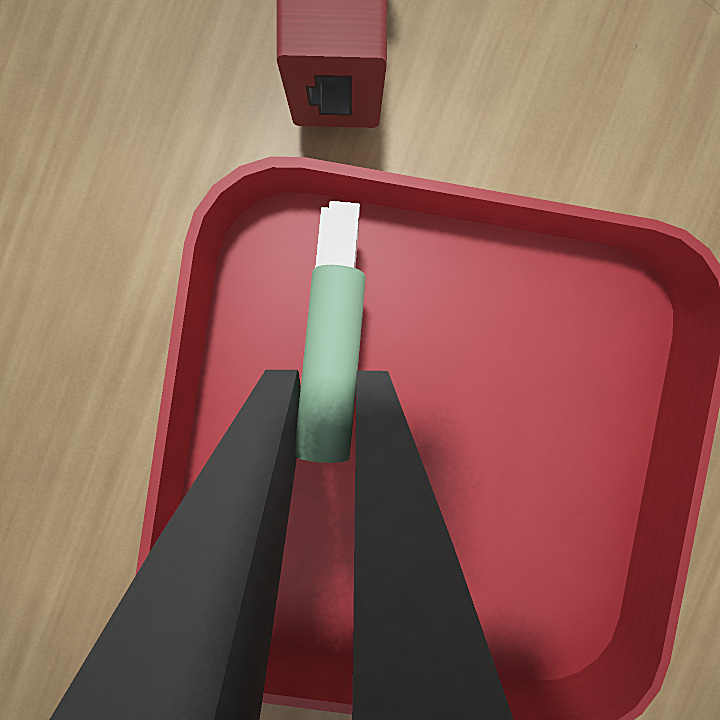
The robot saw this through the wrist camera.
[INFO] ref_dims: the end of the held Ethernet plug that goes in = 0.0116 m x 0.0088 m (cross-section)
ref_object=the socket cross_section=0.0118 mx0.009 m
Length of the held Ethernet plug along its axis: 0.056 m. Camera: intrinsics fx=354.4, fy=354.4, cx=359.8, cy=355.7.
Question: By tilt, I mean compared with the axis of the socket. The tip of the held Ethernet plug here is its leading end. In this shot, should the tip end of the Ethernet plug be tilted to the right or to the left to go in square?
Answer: It should be tilted to the left.

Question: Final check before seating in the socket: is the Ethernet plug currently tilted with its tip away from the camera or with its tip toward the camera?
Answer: It is tilted with its tip 6° away from the camera.

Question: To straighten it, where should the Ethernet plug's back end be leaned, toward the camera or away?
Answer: It should be leaned away from the camera.

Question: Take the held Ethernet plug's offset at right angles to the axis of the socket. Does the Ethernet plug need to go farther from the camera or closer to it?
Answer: Closer to the camera, by 0.7 mm.

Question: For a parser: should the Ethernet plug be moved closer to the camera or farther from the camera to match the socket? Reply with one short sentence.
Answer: It should be moved closer to the camera.

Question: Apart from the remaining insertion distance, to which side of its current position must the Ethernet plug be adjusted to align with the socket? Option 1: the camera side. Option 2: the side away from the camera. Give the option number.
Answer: 1

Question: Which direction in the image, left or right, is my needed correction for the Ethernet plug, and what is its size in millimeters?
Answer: Left, 2.8 mm

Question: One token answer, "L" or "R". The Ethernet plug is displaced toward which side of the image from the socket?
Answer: R

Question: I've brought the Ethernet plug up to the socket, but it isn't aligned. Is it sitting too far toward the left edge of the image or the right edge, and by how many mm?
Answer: The right edge, 2.8 mm
